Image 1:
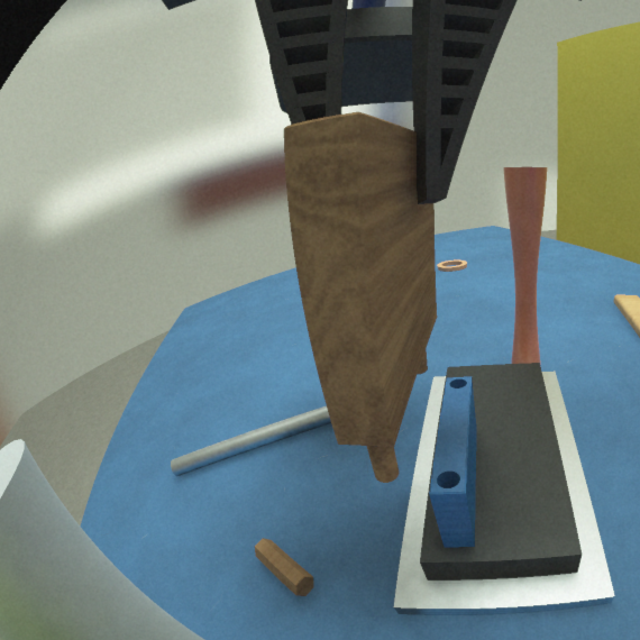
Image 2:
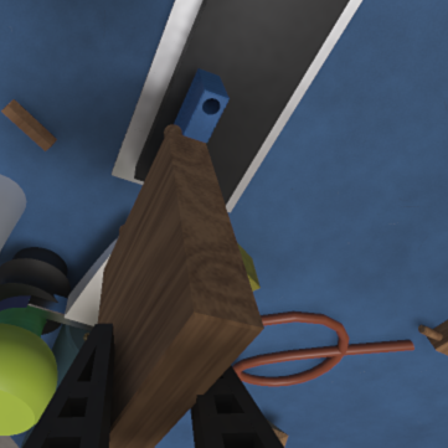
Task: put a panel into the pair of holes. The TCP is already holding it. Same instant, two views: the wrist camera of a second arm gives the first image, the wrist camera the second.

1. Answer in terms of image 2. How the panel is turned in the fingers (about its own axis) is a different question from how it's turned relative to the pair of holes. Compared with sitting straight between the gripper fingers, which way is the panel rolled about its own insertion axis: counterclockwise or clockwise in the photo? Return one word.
clockwise
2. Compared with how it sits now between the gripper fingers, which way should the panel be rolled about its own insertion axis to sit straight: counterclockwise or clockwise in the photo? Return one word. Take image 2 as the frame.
counterclockwise
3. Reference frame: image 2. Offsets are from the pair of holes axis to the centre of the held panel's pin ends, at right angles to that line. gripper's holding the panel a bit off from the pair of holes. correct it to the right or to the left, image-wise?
to the right
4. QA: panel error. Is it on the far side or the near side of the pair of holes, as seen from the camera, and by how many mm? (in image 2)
Far side, 3.6 mm
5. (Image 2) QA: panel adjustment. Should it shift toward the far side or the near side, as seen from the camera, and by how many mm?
Near side, 3.6 mm
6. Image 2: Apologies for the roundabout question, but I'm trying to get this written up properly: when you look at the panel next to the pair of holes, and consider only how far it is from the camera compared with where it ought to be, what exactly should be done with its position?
Move it closer to the camera
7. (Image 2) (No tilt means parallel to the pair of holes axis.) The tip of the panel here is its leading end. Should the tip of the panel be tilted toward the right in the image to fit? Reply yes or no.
yes
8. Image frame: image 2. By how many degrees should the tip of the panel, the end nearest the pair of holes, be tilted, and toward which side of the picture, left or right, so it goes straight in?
3.4° to the right
